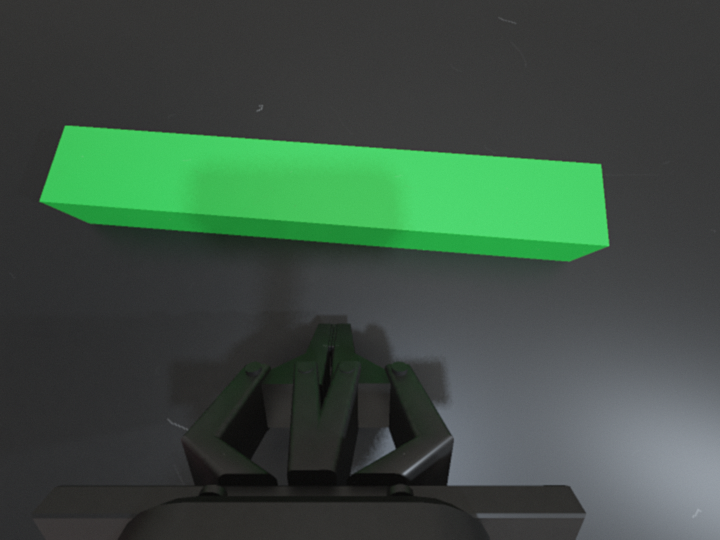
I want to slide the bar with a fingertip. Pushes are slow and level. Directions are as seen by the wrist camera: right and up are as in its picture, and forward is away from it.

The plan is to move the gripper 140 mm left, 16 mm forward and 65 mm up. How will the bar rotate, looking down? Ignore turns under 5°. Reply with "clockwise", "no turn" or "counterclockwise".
no turn
